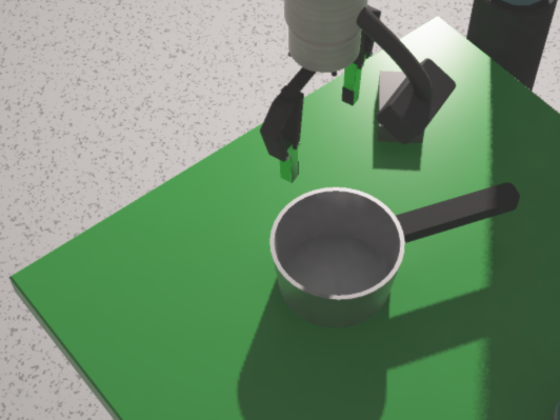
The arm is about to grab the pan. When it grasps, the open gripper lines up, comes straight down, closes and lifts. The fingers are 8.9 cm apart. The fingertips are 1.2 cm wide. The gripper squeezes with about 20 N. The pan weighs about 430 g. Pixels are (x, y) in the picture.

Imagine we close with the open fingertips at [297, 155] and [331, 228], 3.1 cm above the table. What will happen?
It's held firmly, and lifts cleanly.
